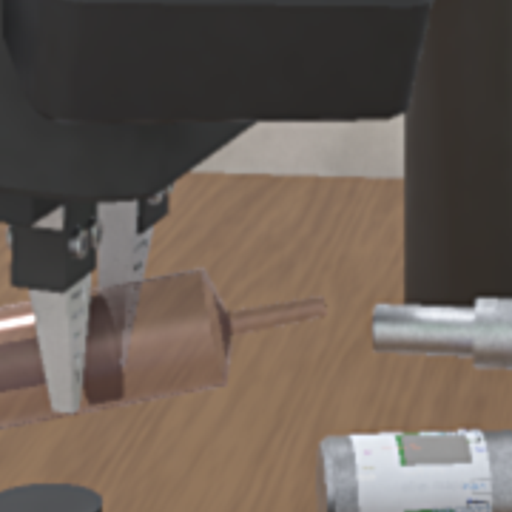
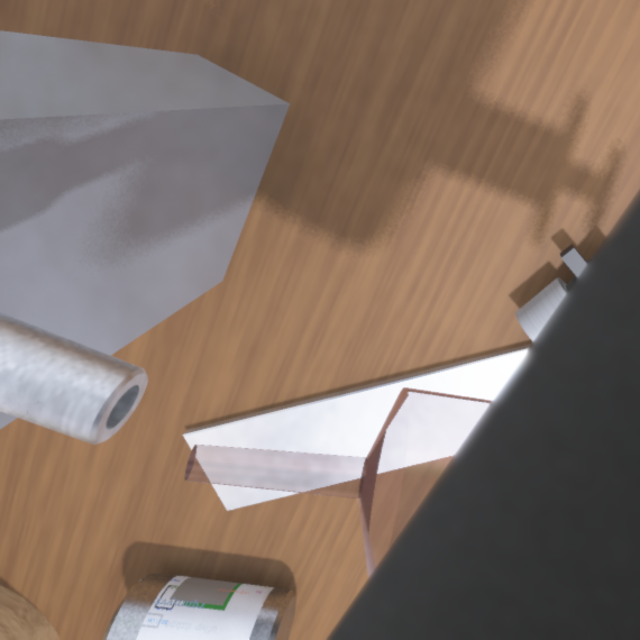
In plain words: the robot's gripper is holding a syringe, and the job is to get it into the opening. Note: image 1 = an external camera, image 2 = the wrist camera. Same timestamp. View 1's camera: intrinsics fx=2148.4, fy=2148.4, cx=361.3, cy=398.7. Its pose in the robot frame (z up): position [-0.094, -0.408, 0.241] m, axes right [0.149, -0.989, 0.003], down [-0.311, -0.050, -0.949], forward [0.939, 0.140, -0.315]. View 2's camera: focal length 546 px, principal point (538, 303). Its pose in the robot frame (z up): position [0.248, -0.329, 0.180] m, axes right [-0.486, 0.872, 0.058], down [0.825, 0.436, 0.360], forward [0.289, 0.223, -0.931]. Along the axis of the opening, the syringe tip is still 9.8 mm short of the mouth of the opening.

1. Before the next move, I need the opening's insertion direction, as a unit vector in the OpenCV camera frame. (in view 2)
[-0.87, -0.44, -0.22]

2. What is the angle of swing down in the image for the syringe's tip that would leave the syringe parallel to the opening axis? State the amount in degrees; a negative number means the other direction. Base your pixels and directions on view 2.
-15

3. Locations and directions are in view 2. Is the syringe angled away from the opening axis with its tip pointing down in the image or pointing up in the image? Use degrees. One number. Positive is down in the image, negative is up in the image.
15

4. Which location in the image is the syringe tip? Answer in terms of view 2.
(190, 462)

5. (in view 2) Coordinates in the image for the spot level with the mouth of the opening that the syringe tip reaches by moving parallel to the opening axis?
(98, 428)

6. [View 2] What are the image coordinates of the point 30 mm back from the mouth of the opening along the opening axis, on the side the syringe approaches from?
(370, 500)

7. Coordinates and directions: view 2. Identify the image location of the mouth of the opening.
(123, 407)

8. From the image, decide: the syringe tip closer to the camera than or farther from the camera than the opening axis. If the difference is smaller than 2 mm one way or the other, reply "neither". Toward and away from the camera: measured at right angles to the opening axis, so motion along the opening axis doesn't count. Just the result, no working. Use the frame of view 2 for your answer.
Closer

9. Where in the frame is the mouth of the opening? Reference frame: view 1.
(375, 328)

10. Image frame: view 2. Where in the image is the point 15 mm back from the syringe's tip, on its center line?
(331, 475)

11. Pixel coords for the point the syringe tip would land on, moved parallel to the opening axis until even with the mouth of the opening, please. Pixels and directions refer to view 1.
(375, 307)

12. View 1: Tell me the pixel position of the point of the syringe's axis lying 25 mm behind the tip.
(197, 330)

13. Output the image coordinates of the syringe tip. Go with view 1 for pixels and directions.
(324, 305)
